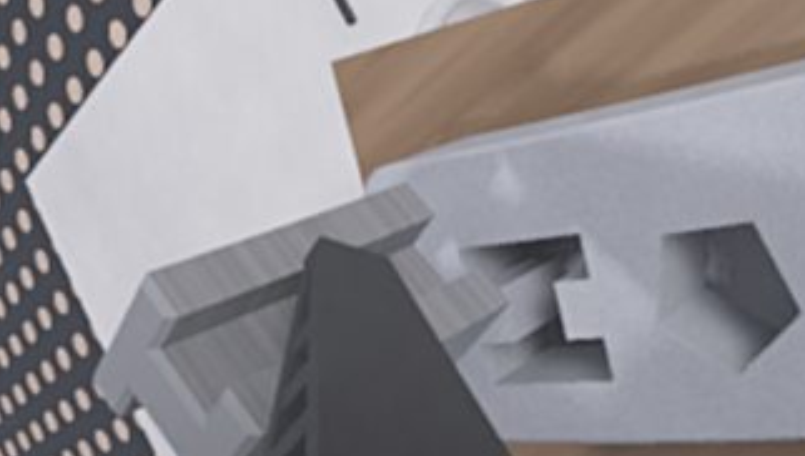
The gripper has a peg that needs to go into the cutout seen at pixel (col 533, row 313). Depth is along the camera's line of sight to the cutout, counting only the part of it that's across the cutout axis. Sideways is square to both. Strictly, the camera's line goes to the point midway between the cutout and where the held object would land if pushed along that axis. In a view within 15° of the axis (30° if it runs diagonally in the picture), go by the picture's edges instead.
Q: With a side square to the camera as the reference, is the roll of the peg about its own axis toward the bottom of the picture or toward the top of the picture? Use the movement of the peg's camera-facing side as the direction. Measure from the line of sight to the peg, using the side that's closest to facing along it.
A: up

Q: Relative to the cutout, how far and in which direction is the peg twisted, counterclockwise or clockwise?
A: It's twisted 35° counterclockwise.

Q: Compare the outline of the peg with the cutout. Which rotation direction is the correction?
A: Clockwise

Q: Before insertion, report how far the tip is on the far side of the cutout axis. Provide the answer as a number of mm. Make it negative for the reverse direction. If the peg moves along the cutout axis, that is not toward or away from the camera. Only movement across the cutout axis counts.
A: 1.7

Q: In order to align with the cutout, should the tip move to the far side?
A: no

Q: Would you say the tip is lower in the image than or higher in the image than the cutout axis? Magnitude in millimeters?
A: 8.9 mm higher

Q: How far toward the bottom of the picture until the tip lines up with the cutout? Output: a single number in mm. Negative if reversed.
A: 8.9

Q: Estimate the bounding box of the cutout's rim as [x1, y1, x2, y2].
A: [461, 234, 608, 384]

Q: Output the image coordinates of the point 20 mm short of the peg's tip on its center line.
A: (296, 347)

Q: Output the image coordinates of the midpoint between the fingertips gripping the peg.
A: (298, 323)

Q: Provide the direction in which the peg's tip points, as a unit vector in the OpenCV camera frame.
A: [0.71, -0.13, 0.69]

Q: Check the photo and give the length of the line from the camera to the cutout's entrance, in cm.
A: 12.9 cm

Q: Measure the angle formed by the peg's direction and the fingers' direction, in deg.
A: 50

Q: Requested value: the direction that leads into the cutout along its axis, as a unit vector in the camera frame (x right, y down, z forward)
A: [0.71, -0.13, 0.69]

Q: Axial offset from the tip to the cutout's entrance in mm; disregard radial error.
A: 13.1 mm

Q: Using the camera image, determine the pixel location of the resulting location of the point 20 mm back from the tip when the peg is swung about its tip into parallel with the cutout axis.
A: (297, 347)

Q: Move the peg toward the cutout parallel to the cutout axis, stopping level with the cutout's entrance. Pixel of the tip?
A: (489, 255)
